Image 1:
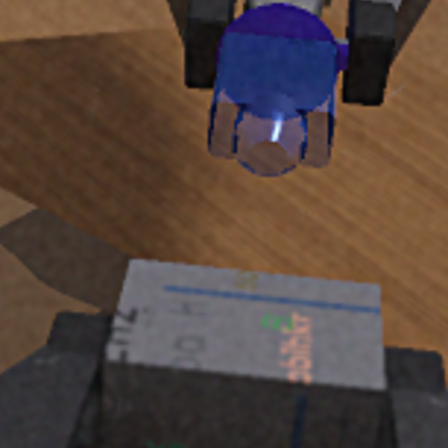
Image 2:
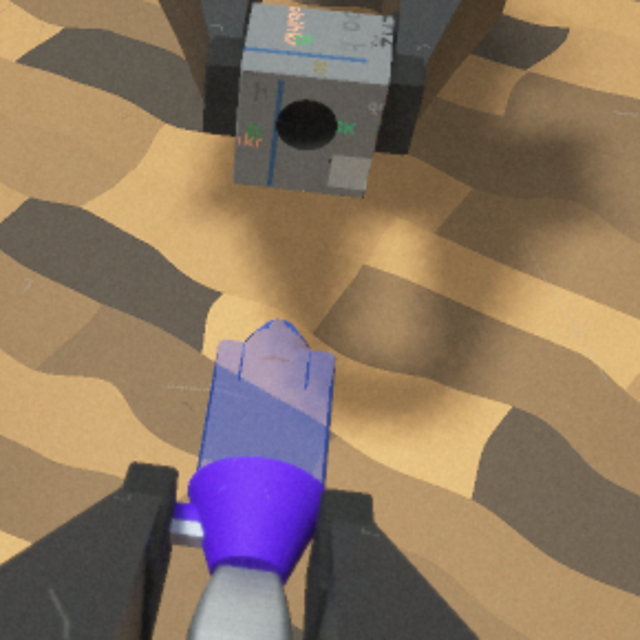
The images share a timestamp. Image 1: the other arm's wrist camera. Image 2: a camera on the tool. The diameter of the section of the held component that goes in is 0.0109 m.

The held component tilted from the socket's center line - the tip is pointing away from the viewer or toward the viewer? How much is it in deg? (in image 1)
3° away

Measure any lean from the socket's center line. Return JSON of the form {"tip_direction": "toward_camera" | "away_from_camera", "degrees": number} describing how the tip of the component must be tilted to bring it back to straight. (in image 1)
{"tip_direction": "toward_camera", "degrees": 3}

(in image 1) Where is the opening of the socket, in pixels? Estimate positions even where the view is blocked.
(247, 354)

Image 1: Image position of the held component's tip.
(268, 158)

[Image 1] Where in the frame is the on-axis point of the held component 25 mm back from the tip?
(275, 83)

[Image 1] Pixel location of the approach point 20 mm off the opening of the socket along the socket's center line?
(256, 265)

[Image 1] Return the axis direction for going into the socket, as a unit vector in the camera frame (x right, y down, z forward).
[-0.10, 0.53, -0.84]

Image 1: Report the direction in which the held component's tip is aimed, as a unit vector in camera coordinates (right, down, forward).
[-0.10, 0.57, -0.81]

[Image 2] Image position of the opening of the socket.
(306, 125)

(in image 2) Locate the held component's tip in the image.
(279, 331)

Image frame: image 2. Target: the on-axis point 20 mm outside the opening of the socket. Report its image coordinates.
(296, 199)

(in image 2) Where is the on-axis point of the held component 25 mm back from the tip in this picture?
(263, 455)

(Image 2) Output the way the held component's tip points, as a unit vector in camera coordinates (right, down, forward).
[0.15, -0.82, 0.55]

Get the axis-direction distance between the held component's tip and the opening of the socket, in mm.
50.6

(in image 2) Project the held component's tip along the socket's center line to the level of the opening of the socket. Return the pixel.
(306, 125)

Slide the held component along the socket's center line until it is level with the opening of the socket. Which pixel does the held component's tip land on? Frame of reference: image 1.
(247, 354)

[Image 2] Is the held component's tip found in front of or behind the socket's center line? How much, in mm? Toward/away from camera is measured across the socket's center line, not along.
0.0 mm
